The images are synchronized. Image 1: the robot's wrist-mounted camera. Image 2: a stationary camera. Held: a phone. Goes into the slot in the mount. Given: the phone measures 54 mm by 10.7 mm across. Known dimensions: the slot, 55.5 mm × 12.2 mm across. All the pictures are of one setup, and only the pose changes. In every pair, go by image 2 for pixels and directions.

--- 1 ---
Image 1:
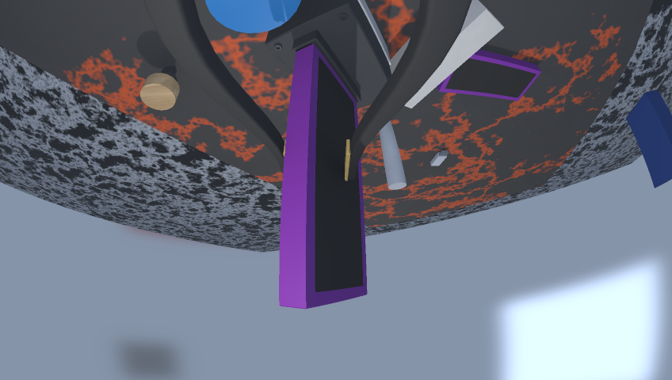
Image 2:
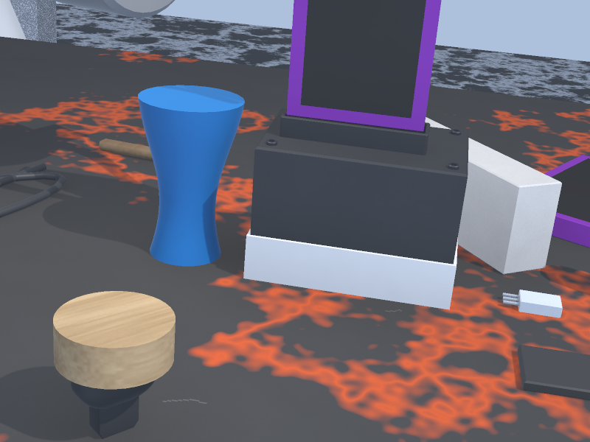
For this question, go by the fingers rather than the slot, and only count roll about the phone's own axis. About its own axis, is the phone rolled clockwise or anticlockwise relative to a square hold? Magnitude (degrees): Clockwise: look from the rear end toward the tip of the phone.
anticlockwise, 27°
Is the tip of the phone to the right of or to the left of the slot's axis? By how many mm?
left, 0.1 mm
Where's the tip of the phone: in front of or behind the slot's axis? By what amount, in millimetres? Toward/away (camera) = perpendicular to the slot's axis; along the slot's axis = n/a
in front, 0.6 mm
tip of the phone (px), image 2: (355, 119)
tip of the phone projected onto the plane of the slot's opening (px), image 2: (355, 120)
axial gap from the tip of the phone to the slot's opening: 0.2 mm

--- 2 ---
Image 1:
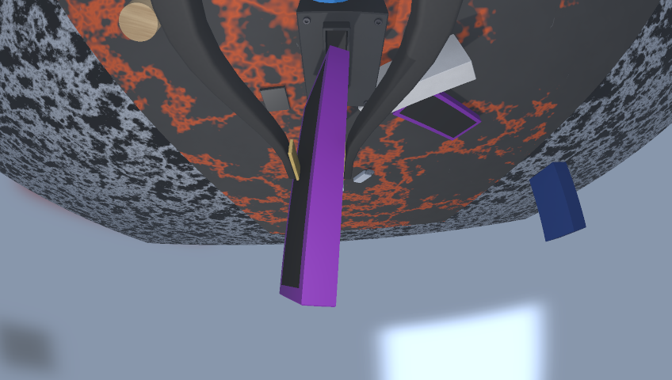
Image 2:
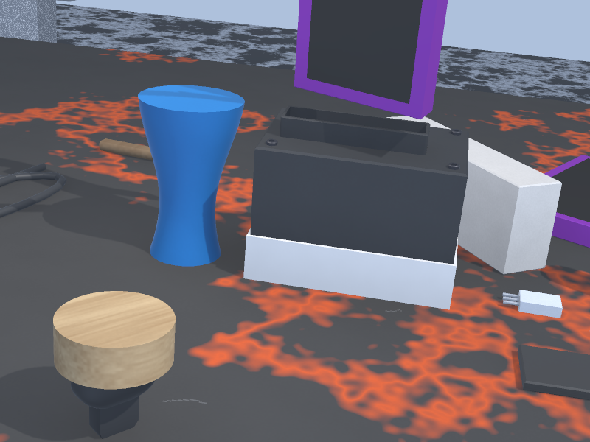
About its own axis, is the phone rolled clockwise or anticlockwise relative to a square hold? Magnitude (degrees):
clockwise, 20°
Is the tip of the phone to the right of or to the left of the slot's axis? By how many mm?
right, 1.3 mm
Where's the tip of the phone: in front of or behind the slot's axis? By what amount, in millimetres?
in front, 7.3 mm
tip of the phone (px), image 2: (361, 99)
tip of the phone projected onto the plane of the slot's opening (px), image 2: (358, 125)
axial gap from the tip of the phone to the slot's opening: 10.9 mm

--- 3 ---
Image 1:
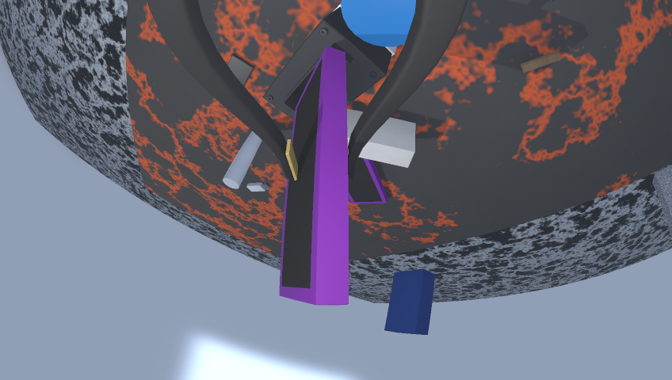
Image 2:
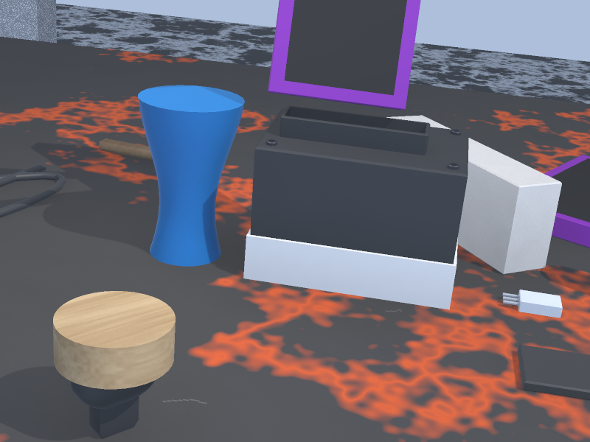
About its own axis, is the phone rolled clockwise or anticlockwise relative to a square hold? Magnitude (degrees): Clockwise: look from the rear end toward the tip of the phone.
clockwise, 24°
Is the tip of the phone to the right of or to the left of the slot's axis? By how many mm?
left, 8.7 mm
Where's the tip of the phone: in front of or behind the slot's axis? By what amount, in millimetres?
behind, 1.7 mm
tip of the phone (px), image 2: (335, 101)
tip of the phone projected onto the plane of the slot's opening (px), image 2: (334, 116)
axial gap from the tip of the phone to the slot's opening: 6.3 mm

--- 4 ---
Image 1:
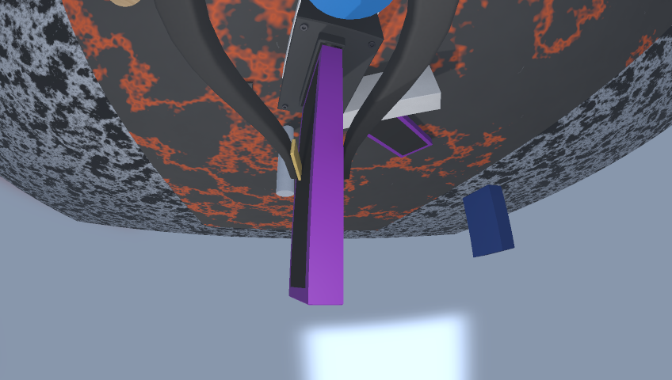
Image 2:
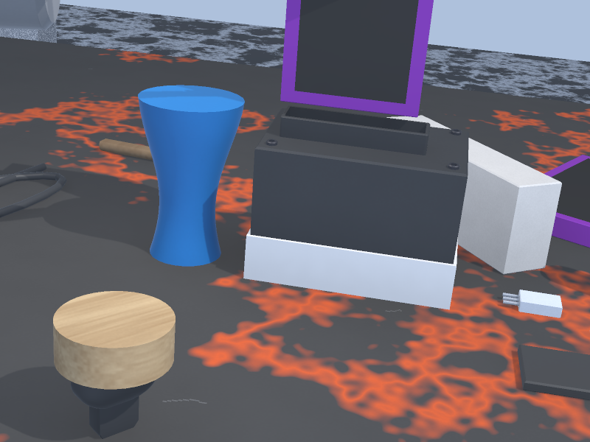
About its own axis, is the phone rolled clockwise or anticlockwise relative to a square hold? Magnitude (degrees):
clockwise, 16°
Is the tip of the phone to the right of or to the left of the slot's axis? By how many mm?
left, 3.0 mm
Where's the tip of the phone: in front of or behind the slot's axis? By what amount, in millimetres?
behind, 0.4 mm
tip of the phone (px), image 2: (349, 105)
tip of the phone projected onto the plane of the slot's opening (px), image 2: (348, 118)
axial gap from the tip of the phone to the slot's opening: 5.5 mm
